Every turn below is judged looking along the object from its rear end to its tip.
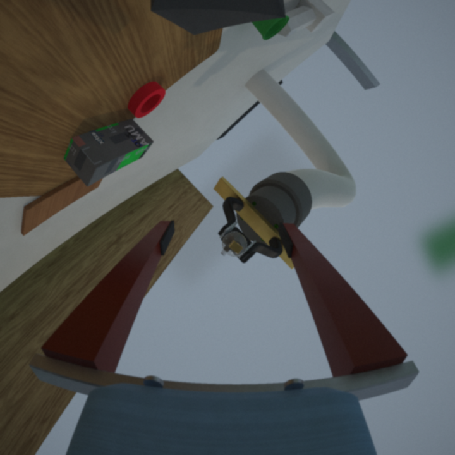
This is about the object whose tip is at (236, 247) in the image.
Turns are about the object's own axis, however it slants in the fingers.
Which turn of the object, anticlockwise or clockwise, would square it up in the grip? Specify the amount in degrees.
6° anticlockwise
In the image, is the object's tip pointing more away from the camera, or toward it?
Toward
